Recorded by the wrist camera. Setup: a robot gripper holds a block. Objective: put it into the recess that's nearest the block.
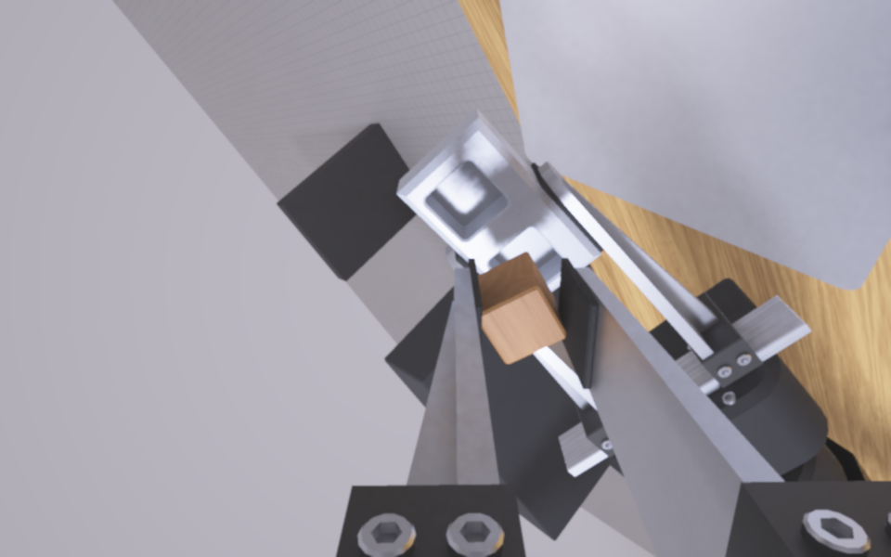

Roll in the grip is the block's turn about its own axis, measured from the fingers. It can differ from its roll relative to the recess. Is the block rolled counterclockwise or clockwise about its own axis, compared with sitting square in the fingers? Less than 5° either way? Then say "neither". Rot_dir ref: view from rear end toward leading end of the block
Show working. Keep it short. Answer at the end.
Across its leading end, its midline runs from [488, 300] to [539, 274]
Square in the fingers, that would run from [484, 287] to [541, 287]
So it's rolled about 30° counterclockwise
So: counterclockwise
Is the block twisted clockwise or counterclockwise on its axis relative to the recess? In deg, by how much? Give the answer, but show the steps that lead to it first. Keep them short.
Across its leading end, its midline runs from [488, 300] to [539, 274]
Matched to the recess, that would run from [491, 304] to [535, 270]
So it's rolled about 13° clockwise
So: clockwise, 13°
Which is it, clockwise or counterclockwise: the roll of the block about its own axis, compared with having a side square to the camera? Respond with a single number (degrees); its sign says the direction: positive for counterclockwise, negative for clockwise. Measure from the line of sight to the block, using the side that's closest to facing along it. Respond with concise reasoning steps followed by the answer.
Across its leading end, its midline runs from [488, 300] to [539, 274]
Square to the camera, that would run from [485, 293] to [541, 281]
So it's rolled about 17° counterclockwise
So: 17
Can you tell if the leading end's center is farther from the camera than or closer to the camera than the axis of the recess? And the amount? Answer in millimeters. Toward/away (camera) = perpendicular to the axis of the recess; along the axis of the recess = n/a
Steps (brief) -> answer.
Leading end at [513, 287], recess at [528, 264]
Gap along the axis ≈ 25.2 mm
Pushed straight in, it lands at [505, 249]
Its miss has a component of 20.3 px closer to the camera
Scale that way ≈ 2.7 px/mm
Offset = 20.3 / 2.7 = 7.5 mm
So: closer, 7.5 mm
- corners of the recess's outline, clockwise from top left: [486, 263], [532, 226], [569, 265], [524, 300]
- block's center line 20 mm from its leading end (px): [521, 325]
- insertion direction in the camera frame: [-0.01, -0.47, 0.88]
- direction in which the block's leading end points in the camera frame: [-0.01, -0.47, 0.88]
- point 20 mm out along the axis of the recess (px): [536, 295]
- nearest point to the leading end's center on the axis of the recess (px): [539, 304]
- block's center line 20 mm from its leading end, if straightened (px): [521, 325]
